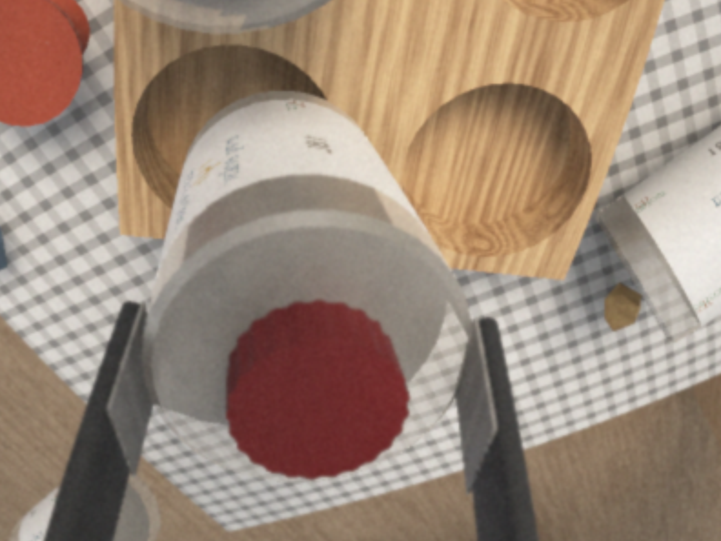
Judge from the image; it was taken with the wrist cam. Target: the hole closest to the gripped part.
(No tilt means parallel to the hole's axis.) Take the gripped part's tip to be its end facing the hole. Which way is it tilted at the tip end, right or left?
left
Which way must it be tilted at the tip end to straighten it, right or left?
right
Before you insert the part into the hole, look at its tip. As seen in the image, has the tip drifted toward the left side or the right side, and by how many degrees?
The left side, 4.3 degrees
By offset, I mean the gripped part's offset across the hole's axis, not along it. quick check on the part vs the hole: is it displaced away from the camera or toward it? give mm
away from the camera, 6.6 mm
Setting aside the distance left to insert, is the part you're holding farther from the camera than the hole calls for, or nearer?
Farther
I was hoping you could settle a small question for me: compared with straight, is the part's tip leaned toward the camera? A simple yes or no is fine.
No
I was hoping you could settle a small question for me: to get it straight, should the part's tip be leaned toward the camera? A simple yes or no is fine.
Yes
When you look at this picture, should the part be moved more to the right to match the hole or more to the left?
left
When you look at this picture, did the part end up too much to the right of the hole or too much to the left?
right
